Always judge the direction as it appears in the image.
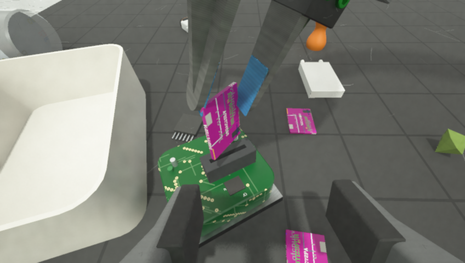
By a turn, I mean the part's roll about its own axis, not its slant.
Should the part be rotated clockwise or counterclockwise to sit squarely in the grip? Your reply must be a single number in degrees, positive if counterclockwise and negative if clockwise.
-26

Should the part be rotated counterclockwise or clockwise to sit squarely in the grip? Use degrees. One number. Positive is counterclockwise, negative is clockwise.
-26
